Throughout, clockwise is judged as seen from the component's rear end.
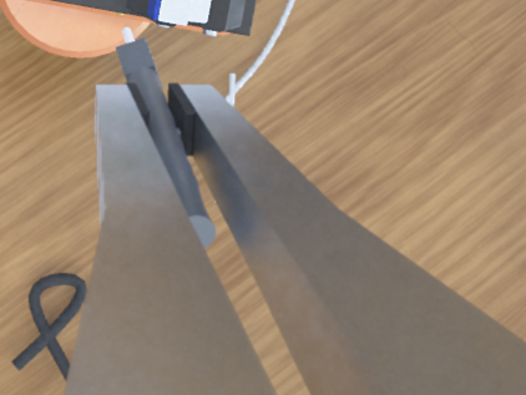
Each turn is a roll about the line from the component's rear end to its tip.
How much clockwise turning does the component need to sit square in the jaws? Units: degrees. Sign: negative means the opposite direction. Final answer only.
19.9
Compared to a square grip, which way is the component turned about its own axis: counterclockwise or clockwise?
Counterclockwise
